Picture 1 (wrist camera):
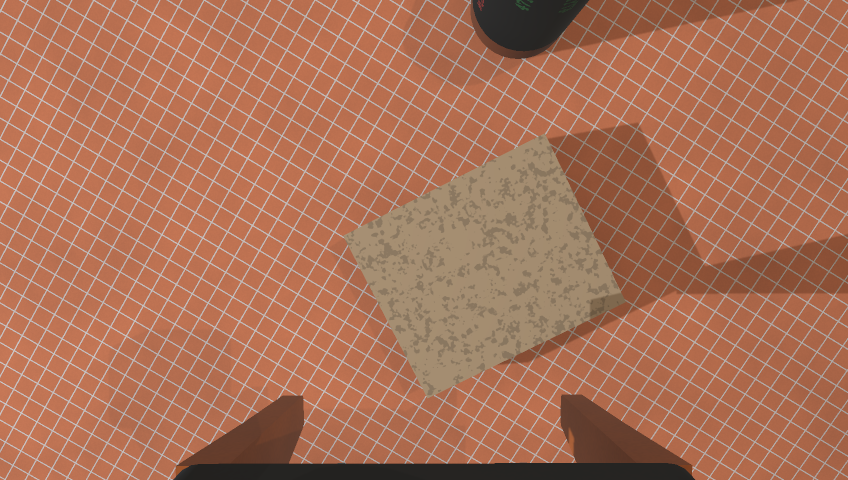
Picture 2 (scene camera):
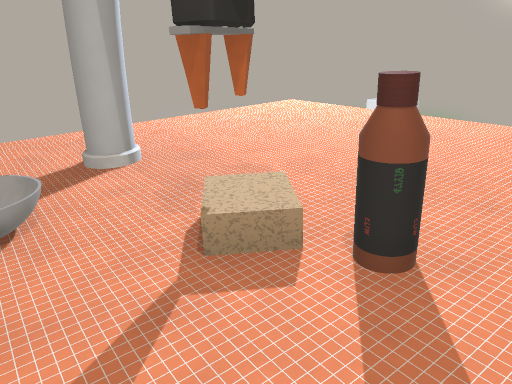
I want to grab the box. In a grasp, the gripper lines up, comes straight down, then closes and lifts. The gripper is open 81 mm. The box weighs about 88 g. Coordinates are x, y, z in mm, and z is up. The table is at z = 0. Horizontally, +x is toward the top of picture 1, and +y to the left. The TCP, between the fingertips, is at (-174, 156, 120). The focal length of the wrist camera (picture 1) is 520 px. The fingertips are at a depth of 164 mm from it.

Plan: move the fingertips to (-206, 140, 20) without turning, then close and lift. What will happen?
A finger catches its edge, and pushes it aside.
